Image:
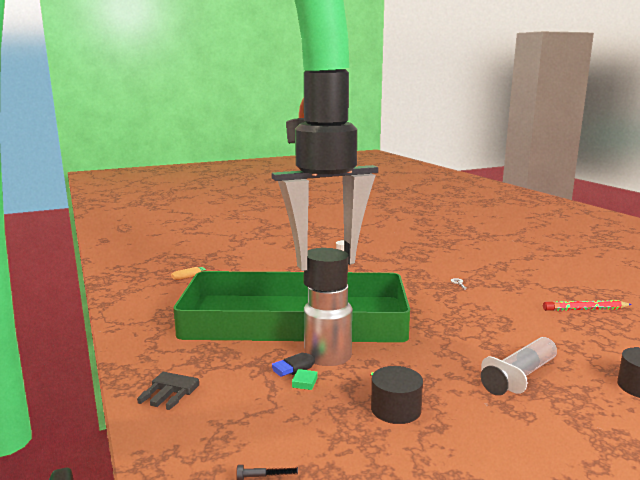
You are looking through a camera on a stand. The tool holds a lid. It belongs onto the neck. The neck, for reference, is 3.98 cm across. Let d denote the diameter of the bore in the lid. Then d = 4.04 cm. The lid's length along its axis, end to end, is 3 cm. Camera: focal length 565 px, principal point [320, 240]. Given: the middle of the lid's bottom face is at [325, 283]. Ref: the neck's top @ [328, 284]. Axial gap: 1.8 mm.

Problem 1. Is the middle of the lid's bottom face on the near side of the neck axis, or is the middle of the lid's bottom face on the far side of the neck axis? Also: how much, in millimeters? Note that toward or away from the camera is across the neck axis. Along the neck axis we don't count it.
Can't tell exactly from this view: somewhere between 7.0 mm to the near side and 5.0 mm to the far side. A closer look or another angle would help.
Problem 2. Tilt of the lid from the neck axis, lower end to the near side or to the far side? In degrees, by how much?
near side, 1 degree
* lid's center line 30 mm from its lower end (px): [326, 254]
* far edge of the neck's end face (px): [328, 277]
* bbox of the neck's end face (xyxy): [308, 277, 347, 292]
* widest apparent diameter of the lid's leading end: 44 px
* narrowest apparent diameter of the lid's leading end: 16 px
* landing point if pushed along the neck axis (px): [325, 284]
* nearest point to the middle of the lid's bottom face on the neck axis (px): [328, 283]
